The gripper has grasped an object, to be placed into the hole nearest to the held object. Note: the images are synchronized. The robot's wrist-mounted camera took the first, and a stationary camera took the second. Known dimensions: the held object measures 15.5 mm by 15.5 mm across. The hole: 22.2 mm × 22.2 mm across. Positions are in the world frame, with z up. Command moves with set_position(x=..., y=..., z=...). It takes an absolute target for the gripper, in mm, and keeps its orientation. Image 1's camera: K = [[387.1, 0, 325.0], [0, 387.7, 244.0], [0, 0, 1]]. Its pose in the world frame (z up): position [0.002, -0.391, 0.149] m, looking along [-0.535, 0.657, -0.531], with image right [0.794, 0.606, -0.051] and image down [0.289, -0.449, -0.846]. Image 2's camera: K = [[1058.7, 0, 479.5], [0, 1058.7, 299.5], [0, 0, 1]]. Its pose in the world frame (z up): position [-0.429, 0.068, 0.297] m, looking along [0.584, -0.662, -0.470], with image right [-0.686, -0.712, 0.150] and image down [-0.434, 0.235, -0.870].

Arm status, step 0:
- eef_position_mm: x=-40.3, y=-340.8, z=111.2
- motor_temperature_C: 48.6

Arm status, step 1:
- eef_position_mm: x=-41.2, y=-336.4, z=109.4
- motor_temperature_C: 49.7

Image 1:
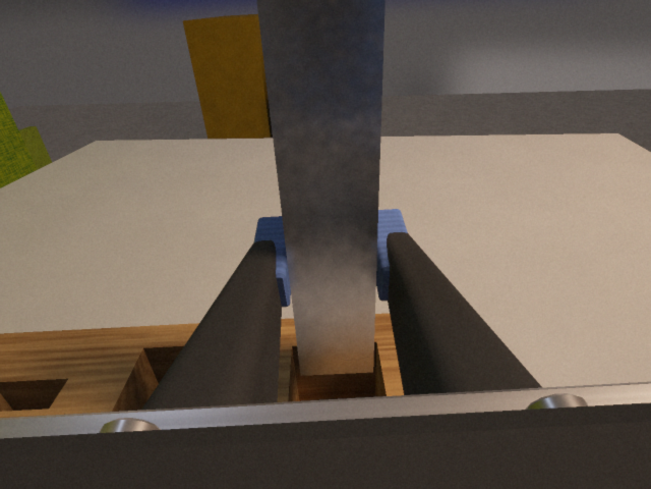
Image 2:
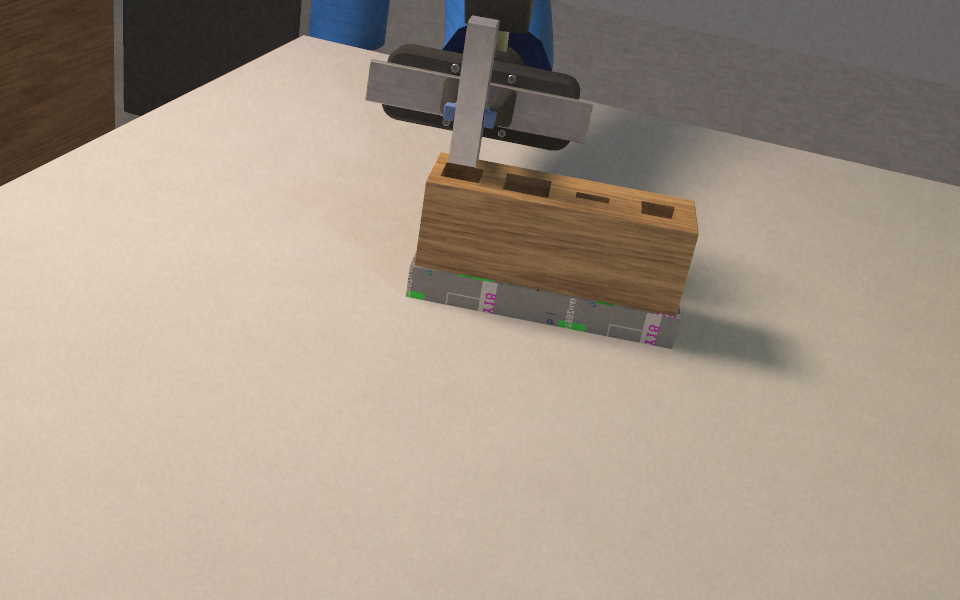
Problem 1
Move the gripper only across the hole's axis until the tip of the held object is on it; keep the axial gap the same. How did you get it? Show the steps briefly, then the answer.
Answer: Now at x=-41.2, y=-336.4, z=109.4
Move by x=1.2, y=-1.9, z=0.0
x: -41.2 + 1.2 = -40.0
y: -336.4 - 1.9 = -338.3
z: 109.4 + 0.0 = 109.4
So: set_position(x=-40.0, y=-338.3, z=109.4)

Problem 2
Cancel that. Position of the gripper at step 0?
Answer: x=-40.3, y=-340.8, z=111.2
